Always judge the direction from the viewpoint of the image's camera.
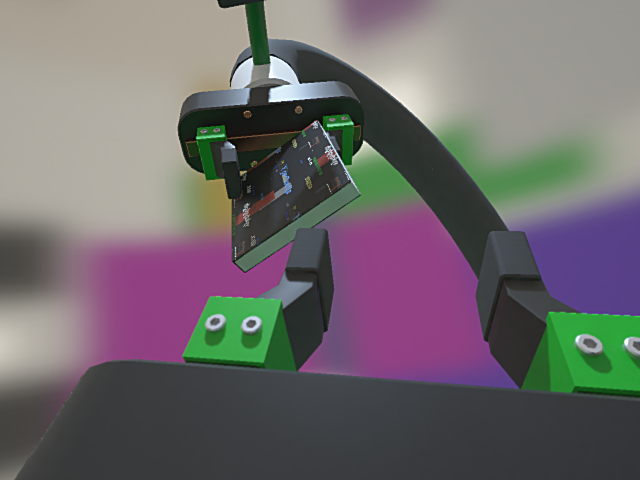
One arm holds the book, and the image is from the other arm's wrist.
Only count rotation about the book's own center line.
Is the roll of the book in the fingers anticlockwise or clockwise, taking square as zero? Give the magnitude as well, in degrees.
32 degrees anticlockwise

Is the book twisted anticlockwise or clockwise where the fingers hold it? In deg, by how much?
32 degrees anticlockwise
